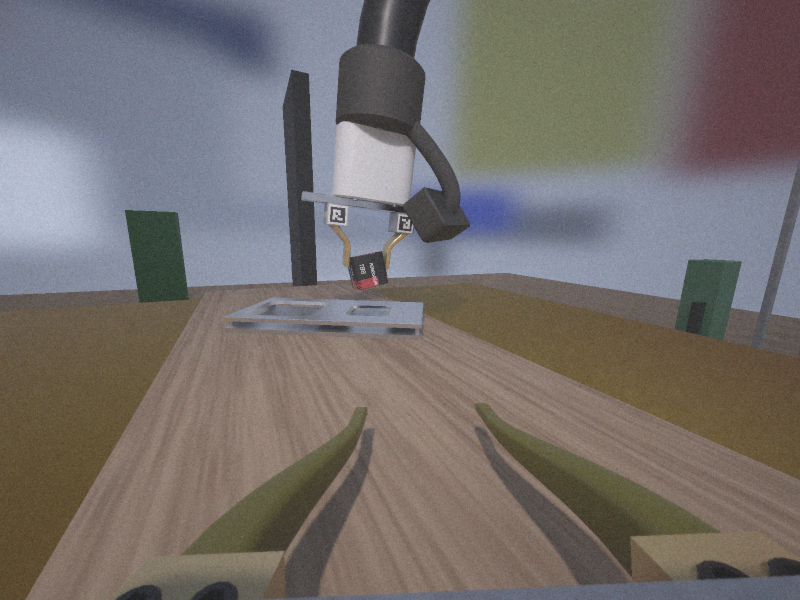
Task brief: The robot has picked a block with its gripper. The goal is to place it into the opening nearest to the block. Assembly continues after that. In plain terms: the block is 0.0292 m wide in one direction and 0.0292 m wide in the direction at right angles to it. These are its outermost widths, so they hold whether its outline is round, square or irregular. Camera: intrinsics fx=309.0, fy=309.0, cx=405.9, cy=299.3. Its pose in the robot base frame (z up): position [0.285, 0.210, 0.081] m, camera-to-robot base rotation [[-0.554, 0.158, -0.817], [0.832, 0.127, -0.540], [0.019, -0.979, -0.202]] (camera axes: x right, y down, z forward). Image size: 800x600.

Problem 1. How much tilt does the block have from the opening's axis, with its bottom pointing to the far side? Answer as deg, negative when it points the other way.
-3
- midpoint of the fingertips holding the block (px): (365, 267)
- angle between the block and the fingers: 18 deg

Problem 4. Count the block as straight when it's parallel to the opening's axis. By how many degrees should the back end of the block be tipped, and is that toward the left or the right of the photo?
12°, toward the right.

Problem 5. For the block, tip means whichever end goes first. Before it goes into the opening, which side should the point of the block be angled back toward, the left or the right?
It should be angled back toward the left.
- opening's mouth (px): (370, 310)
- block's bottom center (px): (370, 285)

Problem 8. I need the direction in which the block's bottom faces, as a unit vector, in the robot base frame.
[-0.10, 0.19, -0.98]

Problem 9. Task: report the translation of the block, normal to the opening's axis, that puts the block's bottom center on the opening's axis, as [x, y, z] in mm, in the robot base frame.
[2.2, 1.3, 0.0]

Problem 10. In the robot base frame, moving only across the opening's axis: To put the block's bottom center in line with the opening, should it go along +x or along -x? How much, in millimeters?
2.2 mm +x
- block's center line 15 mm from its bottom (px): (366, 269)
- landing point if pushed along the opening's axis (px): (370, 309)

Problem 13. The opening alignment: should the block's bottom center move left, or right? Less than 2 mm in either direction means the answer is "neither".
neither

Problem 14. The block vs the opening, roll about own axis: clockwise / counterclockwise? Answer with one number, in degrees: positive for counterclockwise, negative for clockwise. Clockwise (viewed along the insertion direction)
25
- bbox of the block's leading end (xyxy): [352, 281, 389, 290]
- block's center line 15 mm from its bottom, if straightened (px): (370, 269)

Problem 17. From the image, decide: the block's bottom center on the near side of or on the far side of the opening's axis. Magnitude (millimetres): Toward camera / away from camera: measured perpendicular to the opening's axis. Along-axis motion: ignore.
Unclear from this view: somewhere between 12.0 mm to the near side and 5.0 mm to the far side. I'd look again from closer, or from another side.
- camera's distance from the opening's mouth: 28.8 cm

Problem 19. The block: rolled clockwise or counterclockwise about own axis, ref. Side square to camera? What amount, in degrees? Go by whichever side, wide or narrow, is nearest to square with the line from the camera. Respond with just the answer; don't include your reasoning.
13 deg counterclockwise
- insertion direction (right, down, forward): [-0.02, 0.98, 0.20]
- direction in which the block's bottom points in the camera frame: [0.20, 0.96, 0.18]
